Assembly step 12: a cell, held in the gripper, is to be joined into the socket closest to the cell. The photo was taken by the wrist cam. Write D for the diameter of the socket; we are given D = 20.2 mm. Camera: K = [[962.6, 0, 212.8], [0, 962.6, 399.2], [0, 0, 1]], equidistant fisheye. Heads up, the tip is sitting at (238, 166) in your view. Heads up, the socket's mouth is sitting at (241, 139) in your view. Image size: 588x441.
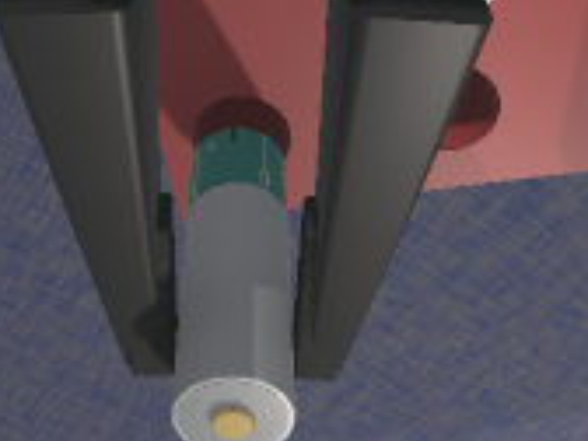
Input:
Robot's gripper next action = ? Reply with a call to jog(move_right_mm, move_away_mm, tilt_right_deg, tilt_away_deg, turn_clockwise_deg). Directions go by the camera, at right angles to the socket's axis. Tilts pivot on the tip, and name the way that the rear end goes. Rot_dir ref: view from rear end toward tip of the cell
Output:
jog(0.5, -1.2, 0, 0, 0)
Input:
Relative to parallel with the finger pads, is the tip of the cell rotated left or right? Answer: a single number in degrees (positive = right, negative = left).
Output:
0
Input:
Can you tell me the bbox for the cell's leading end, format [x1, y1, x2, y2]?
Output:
[191, 126, 285, 203]
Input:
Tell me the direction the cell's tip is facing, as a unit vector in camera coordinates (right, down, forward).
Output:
[0.03, -0.75, 0.67]
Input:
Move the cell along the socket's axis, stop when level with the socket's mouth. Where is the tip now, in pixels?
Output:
(238, 143)
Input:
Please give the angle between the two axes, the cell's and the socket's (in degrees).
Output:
0
